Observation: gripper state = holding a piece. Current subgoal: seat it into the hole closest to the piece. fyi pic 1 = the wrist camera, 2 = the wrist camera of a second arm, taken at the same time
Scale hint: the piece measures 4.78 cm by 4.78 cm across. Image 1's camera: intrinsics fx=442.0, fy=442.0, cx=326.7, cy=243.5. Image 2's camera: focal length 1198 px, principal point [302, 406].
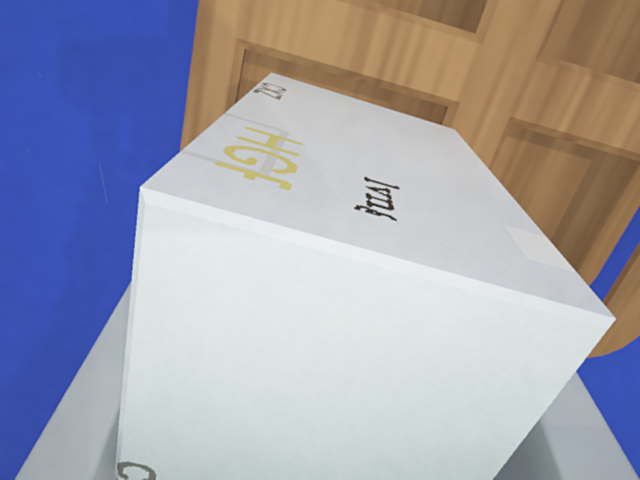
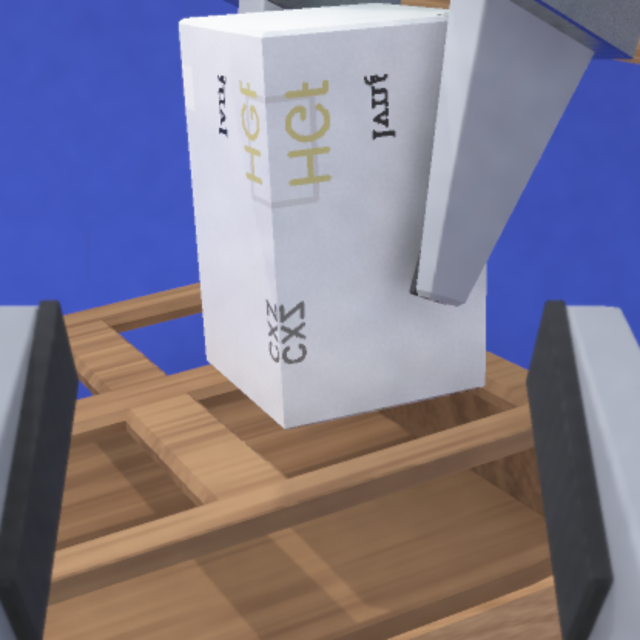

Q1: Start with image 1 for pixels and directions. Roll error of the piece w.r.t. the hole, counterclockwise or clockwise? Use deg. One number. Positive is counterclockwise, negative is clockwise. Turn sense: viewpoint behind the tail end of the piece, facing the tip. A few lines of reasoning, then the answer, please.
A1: Across its tip, its midline runs from [255, 163] to [415, 209]
Matched to the hole, that would run from [255, 165] to [416, 208]
So it's rolled about 1° clockwise
Answer: -1
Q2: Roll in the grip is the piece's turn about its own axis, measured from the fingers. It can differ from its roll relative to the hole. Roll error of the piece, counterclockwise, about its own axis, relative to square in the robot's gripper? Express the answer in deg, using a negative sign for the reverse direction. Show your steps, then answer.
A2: Across its tip, its midline runs from [255, 163] to [415, 209]
Square in the fingers, that would run from [254, 185] to [421, 188]
So it's rolled about 16° clockwise
Answer: -16
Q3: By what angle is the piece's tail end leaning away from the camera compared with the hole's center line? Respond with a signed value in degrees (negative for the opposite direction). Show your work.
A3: Tip at [337, 186]
50 mm back along its center line: [330, 289]
If it were straight, that would be at [343, 276]
The difference has a component of 13.6 px farther from the camera
At about 4.98 px/mm, that's 13.6 / 4.98 = 2.7 mm
Its tail end leans asin(2.7 / 50) = 3° that way, so its tip points closer to the camera
Answer: 3
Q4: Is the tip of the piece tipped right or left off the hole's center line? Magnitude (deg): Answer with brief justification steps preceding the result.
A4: Tip at [337, 186]
50 mm back along its center line: [330, 289]
If it were straight, that would be at [343, 276]
The difference has a component of 12.6 px left
At about 5.74 px/mm, that's 12.6 / 5.74 = 2.2 mm
Its tail end leans asin(2.2 / 50) = 3° that way, so its tip points right
Answer: 3° right
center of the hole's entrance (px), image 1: [322, 179]
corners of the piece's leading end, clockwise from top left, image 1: [274, 77], [449, 131], [387, 275], [240, 235]
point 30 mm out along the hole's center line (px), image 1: [320, 219]
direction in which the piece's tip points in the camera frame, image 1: [0.04, -0.47, 0.88]
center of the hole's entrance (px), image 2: [351, 396]
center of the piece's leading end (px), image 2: [340, 375]
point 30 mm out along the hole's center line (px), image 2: [337, 270]
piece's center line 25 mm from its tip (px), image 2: [335, 270]
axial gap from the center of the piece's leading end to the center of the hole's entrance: 4.0 mm
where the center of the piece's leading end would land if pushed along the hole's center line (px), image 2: [341, 391]
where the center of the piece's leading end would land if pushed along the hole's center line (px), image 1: [336, 182]
